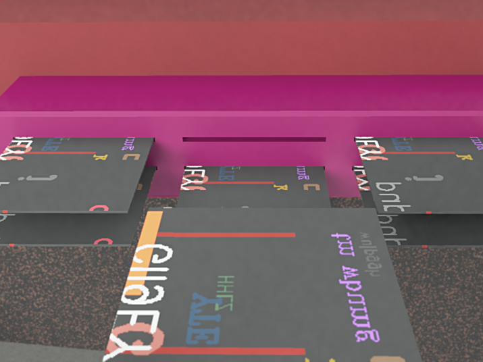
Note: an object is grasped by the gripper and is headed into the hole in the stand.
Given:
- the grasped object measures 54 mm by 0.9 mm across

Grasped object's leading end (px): (261, 208)
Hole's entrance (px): (254, 139)
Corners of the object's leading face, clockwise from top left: (155, 207), (369, 207), (368, 210), (155, 210)
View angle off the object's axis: 32°
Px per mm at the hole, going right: 2.6
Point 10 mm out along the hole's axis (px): (253, 151)
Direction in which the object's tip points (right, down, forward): [0.02, -0.41, 0.91]
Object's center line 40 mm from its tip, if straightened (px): (261, 327)
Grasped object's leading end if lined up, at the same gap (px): (250, 291)
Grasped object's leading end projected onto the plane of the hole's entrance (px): (261, 78)
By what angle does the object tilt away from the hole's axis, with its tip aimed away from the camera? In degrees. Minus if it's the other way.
0
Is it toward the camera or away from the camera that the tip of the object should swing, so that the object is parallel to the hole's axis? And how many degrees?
0°
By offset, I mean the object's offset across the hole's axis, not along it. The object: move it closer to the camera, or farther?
Farther
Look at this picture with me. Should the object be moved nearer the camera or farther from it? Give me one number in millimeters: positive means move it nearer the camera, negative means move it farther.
-24.8 mm
